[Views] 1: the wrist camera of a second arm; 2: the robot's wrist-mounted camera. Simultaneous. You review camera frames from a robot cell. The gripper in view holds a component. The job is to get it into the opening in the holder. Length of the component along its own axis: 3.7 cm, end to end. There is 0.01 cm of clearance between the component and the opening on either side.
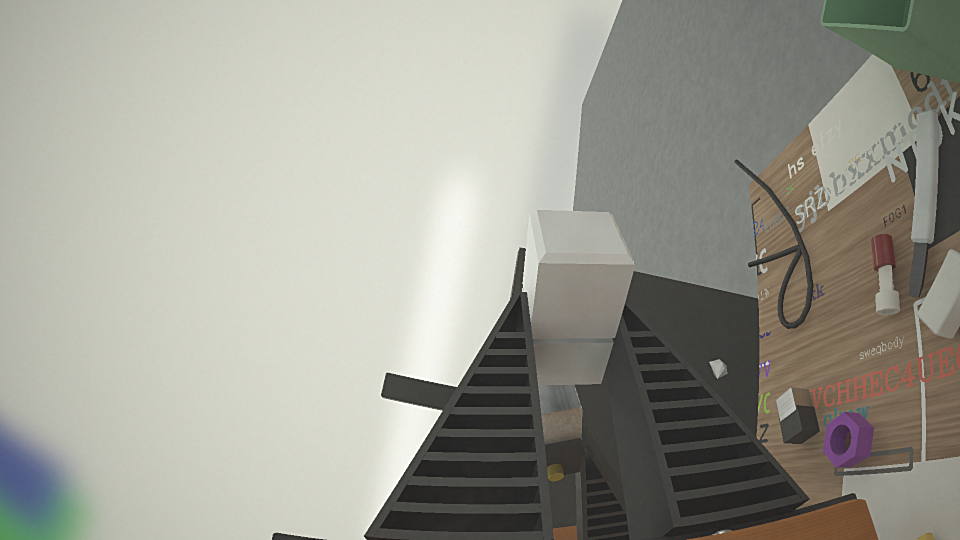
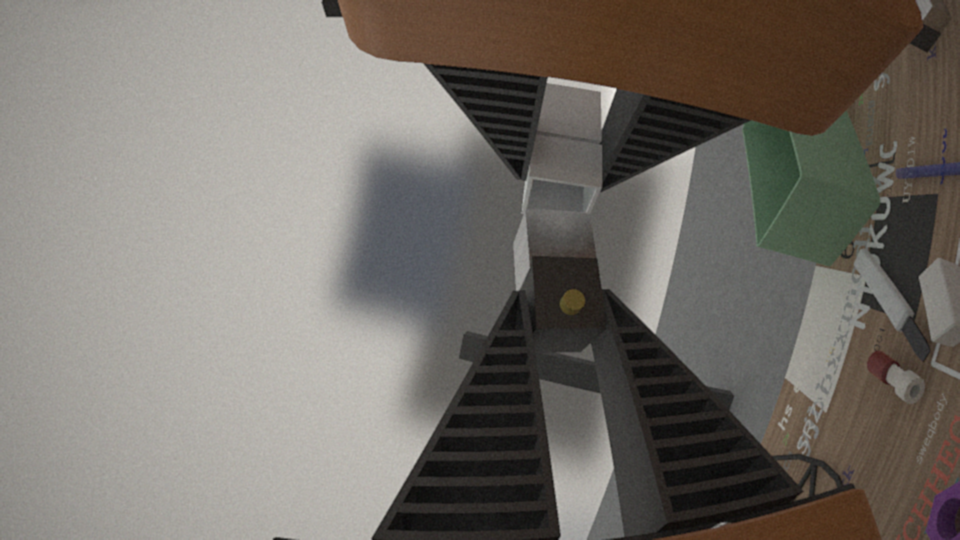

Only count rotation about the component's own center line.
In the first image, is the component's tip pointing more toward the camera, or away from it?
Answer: Toward
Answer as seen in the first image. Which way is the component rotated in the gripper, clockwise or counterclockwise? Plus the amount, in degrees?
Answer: Counterclockwise, 5°
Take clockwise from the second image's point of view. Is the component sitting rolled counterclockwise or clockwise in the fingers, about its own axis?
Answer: Clockwise
